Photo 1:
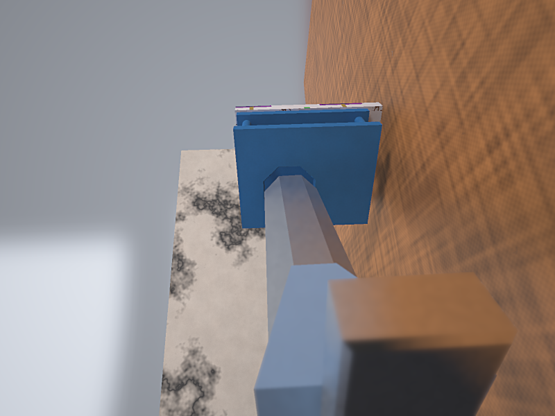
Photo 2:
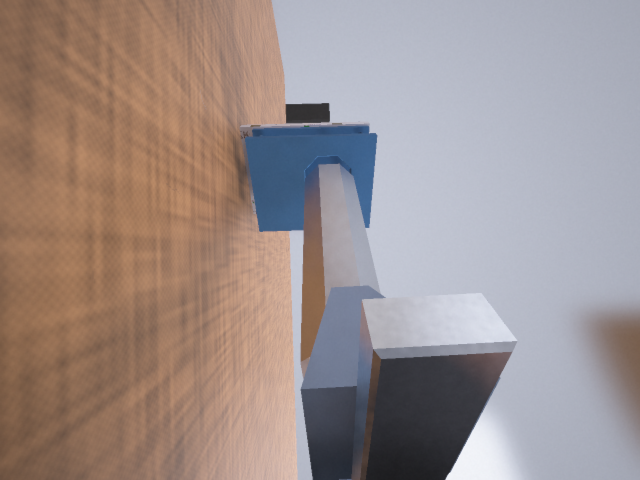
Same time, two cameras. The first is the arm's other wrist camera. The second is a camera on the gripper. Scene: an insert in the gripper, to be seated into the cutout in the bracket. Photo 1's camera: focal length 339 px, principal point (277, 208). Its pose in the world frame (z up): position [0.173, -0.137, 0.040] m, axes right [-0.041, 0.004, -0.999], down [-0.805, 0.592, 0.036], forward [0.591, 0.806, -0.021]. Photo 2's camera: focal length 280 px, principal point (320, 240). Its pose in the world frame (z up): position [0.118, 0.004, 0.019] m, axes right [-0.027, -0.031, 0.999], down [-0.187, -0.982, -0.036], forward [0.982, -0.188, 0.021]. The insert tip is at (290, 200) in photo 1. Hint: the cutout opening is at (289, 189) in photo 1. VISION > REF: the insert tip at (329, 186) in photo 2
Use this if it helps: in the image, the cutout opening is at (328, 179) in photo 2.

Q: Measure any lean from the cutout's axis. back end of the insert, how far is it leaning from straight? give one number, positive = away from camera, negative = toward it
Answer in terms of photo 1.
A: -9.4°
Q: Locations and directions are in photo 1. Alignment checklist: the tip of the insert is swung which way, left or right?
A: left
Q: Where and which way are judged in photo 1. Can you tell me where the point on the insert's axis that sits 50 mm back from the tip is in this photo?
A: (301, 247)
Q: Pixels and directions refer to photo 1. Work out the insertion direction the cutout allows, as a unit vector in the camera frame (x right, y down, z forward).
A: [-0.04, -0.53, 0.85]
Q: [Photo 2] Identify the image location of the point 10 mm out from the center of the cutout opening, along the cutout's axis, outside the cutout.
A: (329, 185)
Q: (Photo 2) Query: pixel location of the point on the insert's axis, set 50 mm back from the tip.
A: (335, 245)
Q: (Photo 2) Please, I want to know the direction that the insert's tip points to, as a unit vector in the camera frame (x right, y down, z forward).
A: [-0.03, -0.67, 0.74]
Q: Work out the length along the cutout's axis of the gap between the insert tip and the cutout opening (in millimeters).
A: 11.2 mm
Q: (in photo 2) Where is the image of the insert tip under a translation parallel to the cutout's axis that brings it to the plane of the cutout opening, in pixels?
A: (328, 179)
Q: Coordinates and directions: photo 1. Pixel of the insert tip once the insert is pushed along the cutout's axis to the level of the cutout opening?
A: (289, 189)
